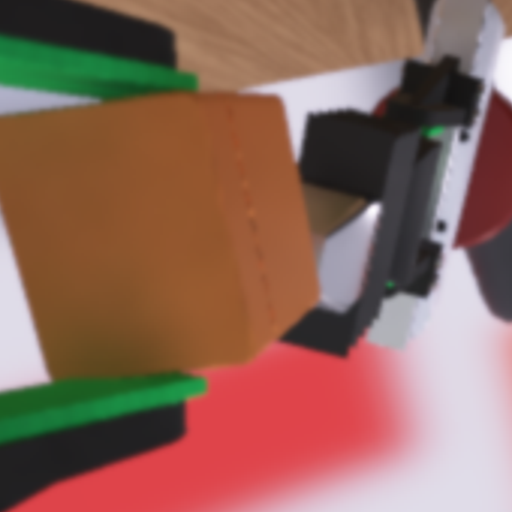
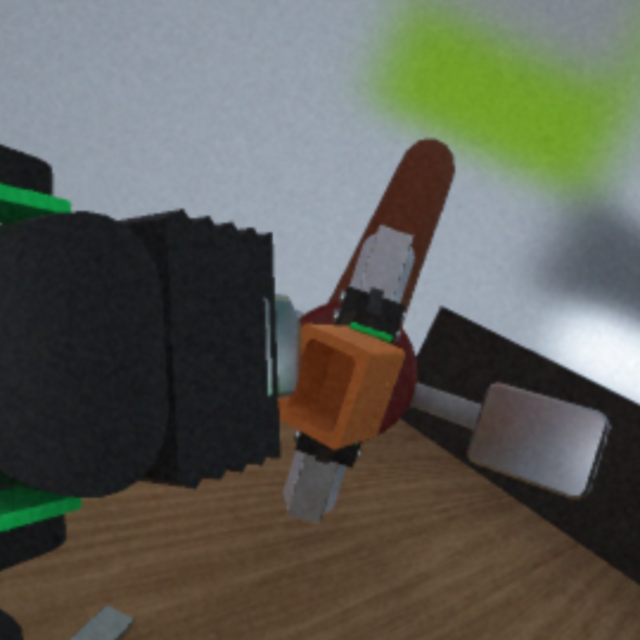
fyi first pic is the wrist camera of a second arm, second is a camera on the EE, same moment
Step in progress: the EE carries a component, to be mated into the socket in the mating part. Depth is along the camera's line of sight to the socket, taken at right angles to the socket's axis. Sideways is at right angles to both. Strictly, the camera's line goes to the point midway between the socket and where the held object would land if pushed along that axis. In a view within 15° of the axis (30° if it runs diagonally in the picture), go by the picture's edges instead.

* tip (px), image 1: (297, 260)
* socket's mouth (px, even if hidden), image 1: (219, 210)
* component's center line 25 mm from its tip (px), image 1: (341, 231)
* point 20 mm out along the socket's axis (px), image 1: (272, 192)
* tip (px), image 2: (287, 345)
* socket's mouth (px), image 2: (320, 386)
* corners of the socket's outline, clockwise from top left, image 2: (308, 336), (357, 359), (331, 436), (285, 410)
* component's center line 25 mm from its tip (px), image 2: (217, 348)
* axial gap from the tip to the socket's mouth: 23 mm
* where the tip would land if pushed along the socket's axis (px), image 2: (335, 345)
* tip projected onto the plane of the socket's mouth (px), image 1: (243, 296)
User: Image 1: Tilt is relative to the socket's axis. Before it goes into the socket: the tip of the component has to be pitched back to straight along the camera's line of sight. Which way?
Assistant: Toward the lens
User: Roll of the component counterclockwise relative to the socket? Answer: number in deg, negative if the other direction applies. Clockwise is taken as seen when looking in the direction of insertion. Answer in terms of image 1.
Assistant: 22
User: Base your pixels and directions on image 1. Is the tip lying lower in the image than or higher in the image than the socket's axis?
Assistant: lower
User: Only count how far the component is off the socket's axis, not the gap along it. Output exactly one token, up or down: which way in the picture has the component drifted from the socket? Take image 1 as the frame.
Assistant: down
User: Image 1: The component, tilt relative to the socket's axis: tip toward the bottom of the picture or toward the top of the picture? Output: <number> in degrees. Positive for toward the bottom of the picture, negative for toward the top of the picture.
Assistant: 0
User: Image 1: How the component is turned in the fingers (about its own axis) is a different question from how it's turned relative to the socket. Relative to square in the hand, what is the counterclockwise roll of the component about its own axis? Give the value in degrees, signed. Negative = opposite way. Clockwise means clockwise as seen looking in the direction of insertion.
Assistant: 0
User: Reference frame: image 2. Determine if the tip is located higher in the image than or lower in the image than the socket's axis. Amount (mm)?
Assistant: 11 mm higher
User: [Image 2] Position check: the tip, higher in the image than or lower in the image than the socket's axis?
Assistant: higher
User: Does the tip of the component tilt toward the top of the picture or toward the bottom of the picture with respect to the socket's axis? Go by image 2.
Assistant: up
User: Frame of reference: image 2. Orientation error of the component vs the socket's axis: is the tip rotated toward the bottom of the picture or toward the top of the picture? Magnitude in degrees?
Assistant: 2° up
